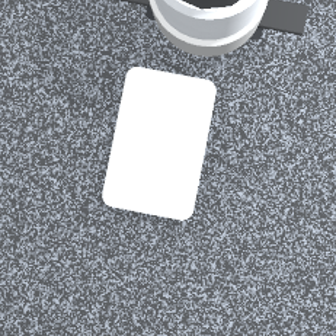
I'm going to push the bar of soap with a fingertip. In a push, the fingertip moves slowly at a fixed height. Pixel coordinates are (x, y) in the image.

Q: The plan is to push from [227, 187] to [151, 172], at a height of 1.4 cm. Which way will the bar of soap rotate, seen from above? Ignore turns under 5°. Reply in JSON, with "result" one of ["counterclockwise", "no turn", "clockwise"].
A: {"result": "clockwise"}
